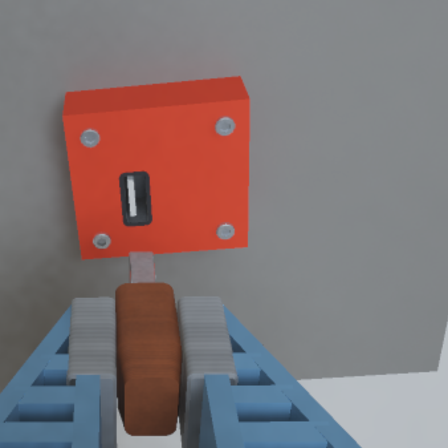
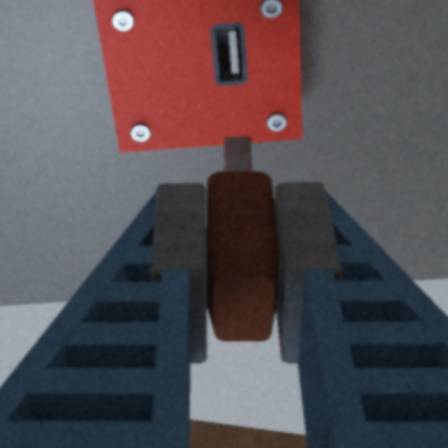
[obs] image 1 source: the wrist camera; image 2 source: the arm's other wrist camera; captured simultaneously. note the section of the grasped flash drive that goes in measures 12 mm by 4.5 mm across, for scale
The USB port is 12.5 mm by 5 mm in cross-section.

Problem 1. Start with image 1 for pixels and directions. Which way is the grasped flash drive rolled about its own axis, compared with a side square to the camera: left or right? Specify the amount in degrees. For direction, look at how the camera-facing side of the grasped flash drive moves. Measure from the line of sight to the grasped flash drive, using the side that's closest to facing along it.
right, 4°

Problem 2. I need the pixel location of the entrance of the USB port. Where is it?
(135,199)

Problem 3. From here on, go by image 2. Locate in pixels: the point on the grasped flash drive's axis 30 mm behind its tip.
(242,287)

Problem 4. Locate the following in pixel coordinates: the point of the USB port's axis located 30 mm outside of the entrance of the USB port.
(234,135)

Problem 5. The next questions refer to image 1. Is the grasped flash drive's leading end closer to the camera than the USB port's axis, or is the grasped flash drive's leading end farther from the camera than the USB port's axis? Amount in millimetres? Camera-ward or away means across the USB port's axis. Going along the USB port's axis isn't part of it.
closer, 3 mm

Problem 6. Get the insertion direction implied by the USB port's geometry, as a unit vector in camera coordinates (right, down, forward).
[0.02, -0.55, 0.83]

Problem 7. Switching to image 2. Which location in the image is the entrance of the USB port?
(229,54)

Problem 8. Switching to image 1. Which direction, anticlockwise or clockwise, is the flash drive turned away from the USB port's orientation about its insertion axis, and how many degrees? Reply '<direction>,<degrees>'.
clockwise,5

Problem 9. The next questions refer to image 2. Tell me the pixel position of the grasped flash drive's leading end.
(236,164)

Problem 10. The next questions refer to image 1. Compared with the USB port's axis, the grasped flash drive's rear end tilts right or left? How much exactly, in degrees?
right, 1°

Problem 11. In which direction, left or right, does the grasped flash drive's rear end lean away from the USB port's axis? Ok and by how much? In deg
right, 1°

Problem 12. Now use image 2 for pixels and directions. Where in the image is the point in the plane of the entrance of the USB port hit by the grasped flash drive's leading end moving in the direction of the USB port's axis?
(230,66)

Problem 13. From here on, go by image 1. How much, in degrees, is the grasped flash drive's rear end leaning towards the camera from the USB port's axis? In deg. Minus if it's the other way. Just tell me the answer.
0

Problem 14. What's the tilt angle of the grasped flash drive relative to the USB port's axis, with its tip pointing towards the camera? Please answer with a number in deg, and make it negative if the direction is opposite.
0

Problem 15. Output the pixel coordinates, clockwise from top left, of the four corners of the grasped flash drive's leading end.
(129,251), (153,250), (151,301), (128,302)

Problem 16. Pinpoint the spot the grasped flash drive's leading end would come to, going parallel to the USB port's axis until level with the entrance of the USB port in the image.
(135,189)

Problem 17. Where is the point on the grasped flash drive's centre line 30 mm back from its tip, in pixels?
(149,387)

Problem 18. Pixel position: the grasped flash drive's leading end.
(140,277)

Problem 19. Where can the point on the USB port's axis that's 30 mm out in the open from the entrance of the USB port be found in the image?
(140,273)

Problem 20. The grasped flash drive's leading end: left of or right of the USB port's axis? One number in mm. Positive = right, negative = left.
0

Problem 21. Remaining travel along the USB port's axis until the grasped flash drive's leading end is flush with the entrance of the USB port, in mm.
35 mm
